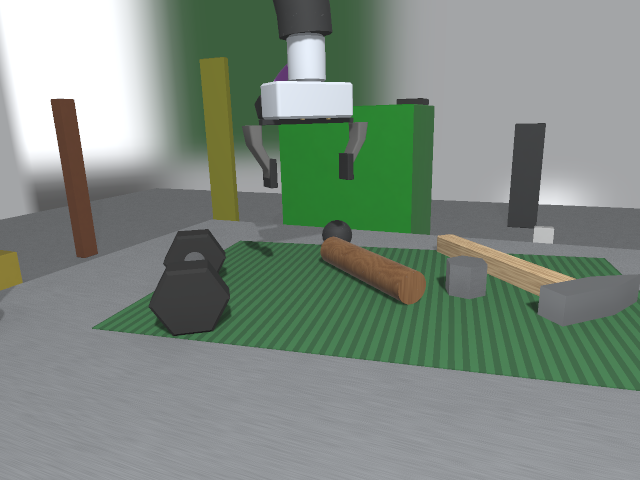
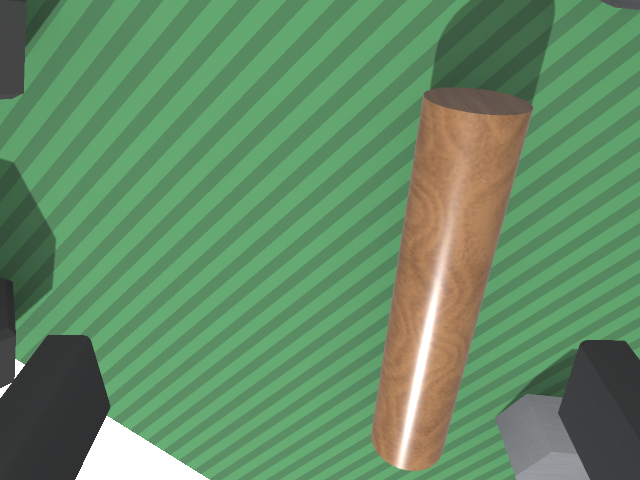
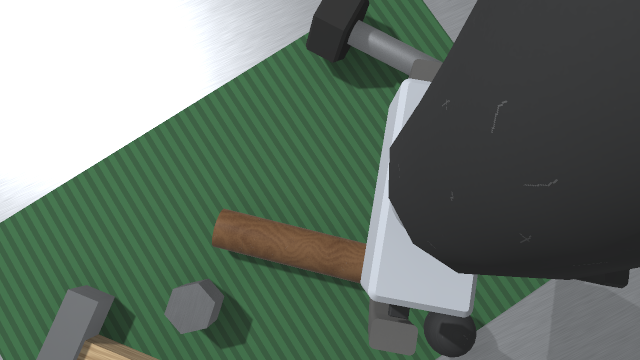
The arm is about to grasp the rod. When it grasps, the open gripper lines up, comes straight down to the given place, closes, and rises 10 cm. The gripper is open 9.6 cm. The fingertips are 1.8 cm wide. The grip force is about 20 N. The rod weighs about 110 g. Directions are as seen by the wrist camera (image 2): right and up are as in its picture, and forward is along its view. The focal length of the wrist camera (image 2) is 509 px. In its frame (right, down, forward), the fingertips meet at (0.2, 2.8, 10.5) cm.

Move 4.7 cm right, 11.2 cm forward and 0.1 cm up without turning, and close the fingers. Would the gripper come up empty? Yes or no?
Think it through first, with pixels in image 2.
Open fingertips: (322, 301) and (548, 303)
Their height above the table: 1.8 cm
Way in: clear.
The fingers overlap it by 1.8 cm from their tips.
Width at the pads: 3.7 cm
Once gripped, the pads press on it about 5° from head-on.
Weight: about 110 g
Center of mass: (435, 302), 0.0 cm horizontally from the middle of where it's gripped
The pads can hold that.
Answer: No
